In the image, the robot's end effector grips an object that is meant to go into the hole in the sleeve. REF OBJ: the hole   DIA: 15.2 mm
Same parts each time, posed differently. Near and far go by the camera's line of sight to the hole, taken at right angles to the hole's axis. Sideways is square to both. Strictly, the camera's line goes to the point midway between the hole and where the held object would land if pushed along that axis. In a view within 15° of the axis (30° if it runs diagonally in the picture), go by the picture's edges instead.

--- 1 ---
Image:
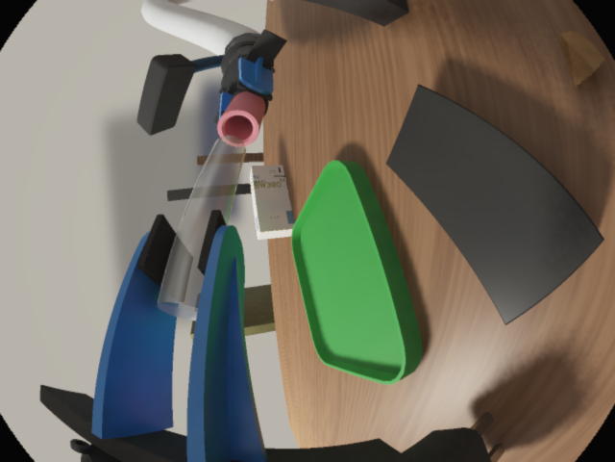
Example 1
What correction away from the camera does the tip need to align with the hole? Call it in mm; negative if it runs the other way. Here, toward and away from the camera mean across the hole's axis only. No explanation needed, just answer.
0.0
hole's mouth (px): (238, 129)

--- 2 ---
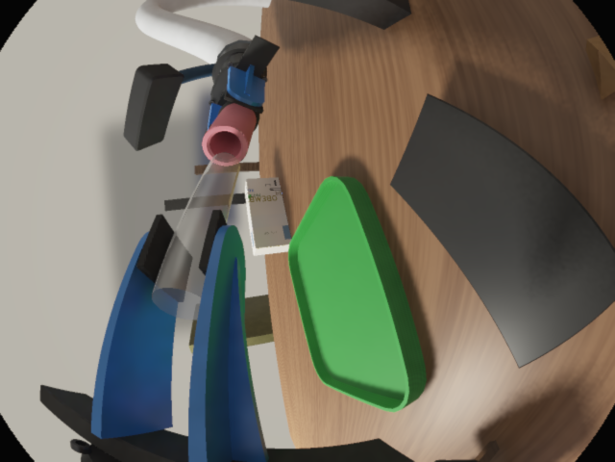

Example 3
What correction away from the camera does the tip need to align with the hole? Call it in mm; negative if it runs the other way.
-7.1
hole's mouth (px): (224, 146)

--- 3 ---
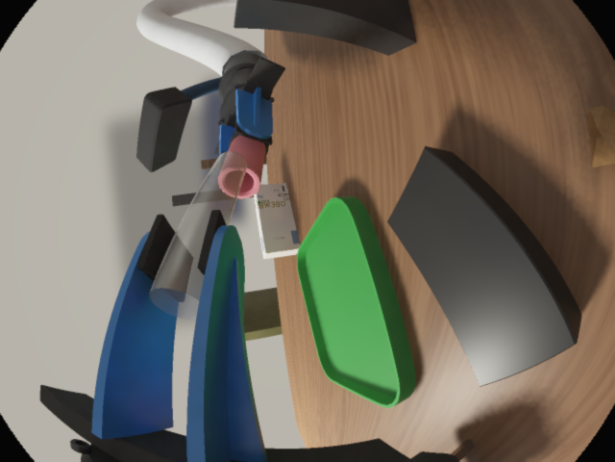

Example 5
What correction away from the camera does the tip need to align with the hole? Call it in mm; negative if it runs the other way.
11.3
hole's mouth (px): (239, 183)
